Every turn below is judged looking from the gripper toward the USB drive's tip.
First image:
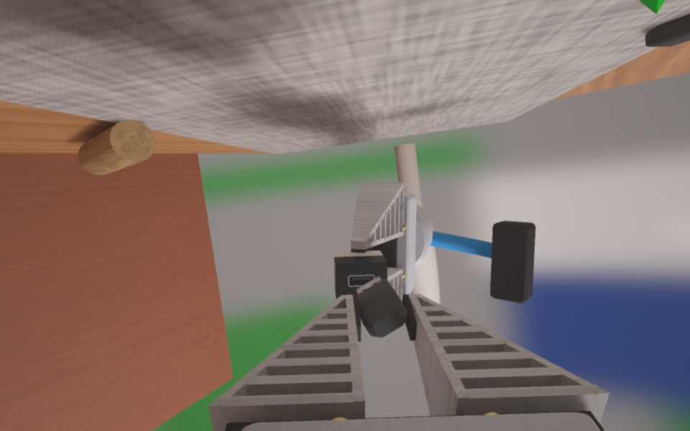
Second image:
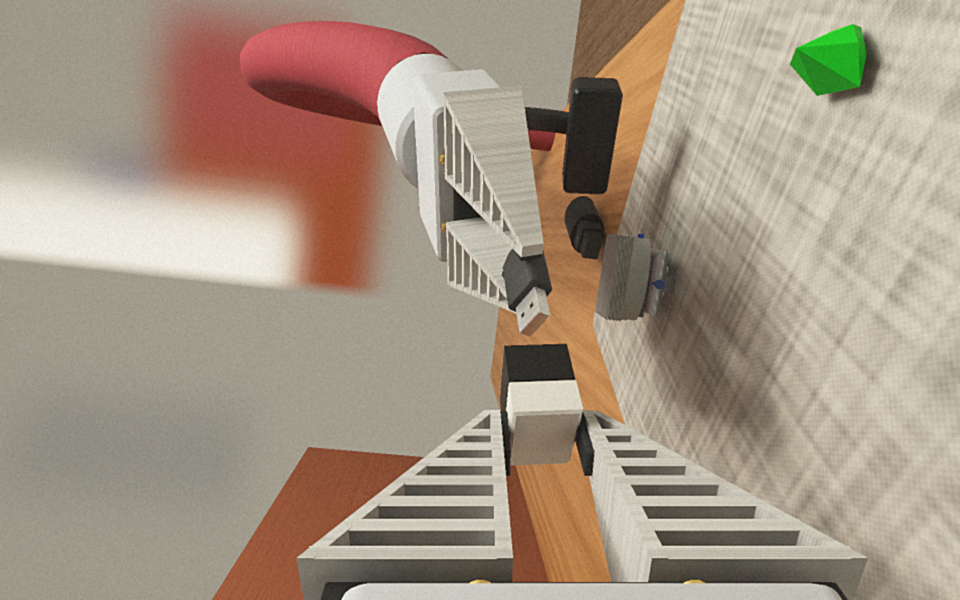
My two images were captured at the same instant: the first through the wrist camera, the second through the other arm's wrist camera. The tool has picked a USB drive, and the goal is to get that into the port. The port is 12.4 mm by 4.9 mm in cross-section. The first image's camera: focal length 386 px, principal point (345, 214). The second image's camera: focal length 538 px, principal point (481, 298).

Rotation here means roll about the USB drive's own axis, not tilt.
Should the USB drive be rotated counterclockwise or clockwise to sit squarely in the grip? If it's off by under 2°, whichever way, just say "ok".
Clockwise

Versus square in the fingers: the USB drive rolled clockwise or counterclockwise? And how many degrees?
29° counterclockwise

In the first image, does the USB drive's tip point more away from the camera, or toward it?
Away
